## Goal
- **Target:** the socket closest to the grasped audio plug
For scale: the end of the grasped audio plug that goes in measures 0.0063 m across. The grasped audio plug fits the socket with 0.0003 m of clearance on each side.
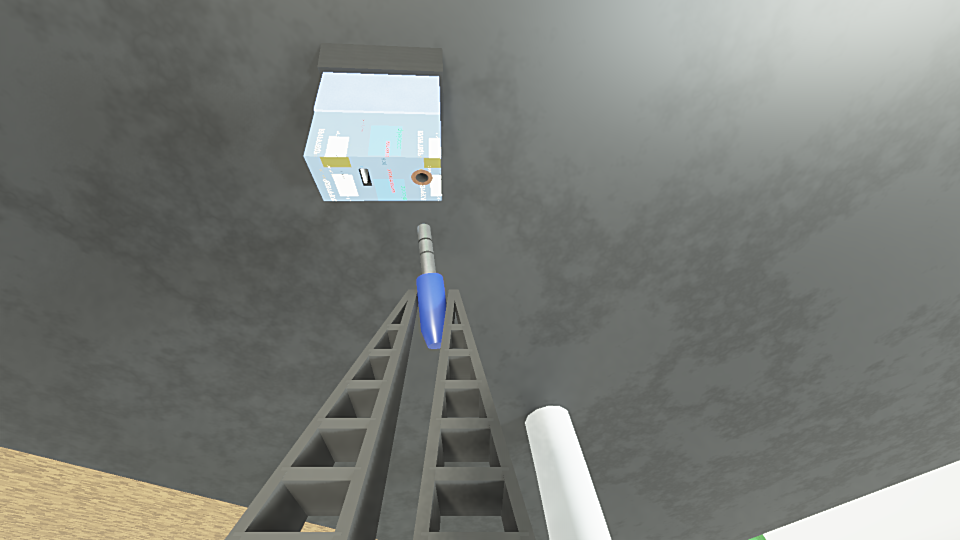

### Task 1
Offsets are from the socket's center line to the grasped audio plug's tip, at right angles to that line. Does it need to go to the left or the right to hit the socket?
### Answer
left
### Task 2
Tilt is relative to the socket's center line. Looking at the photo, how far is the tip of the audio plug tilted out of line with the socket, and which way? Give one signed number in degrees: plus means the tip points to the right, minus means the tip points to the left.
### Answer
-5°
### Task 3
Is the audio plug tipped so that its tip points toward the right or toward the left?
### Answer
Its tip points toward the left.
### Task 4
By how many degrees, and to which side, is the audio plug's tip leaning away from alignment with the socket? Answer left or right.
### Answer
5 degrees, left
